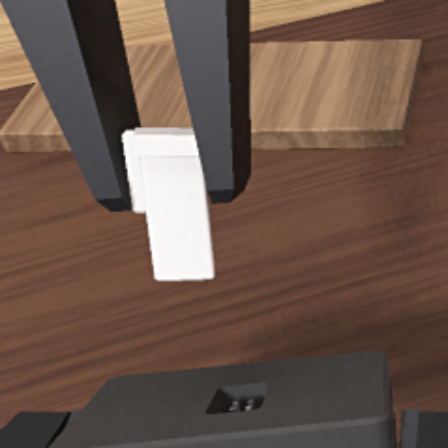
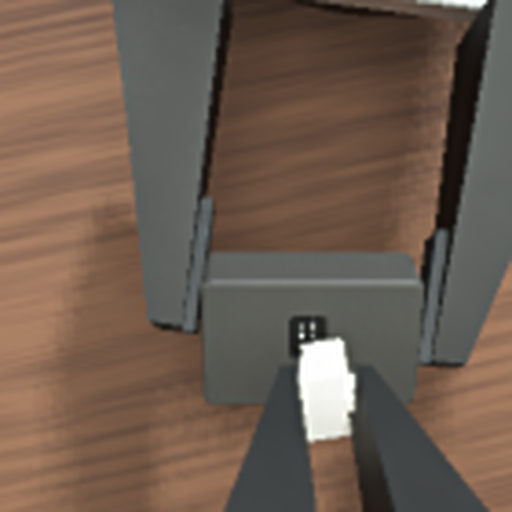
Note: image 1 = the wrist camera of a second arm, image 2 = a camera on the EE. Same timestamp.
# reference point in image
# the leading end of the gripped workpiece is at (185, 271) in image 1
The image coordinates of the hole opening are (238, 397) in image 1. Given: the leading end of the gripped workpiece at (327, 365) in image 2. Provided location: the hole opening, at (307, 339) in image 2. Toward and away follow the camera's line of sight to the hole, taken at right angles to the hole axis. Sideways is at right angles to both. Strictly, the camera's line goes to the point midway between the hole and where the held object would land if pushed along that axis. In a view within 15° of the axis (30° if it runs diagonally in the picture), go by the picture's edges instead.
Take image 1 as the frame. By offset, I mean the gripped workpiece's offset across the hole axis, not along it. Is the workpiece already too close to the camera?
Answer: Yes
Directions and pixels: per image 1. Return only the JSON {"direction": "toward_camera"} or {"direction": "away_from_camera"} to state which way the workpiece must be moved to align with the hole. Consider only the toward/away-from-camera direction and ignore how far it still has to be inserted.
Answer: {"direction": "away_from_camera"}
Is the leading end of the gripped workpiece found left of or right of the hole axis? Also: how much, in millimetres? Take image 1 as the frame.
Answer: left, 3.0 mm
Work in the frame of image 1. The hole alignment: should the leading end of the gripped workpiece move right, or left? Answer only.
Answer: right
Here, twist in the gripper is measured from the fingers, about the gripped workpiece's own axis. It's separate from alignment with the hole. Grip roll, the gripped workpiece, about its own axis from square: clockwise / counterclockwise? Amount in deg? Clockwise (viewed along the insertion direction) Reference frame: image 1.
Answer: counterclockwise, 13°
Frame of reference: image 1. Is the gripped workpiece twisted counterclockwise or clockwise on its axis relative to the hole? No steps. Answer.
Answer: counterclockwise
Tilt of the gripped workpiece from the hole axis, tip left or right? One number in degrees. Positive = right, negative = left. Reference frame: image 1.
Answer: -6
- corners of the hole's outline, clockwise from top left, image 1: (218, 387), (270, 381), (260, 409), (203, 415)
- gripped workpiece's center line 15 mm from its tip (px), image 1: (169, 137)
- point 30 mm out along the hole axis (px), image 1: (188, 161)
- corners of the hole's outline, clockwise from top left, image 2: (289, 316), (327, 316), (325, 362), (288, 362)
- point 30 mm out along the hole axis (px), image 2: (317, 416)
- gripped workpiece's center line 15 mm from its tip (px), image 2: (323, 407)
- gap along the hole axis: 18.0 mm
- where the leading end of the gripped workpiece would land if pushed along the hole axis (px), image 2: (320, 323)
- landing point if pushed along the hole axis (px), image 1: (216, 409)
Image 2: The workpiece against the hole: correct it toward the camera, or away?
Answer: away
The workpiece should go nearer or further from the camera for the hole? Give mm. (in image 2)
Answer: Further, 2.9 mm.
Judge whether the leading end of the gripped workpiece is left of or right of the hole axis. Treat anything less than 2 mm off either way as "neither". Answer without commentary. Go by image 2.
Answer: right
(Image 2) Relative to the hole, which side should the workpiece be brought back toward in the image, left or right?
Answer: Left
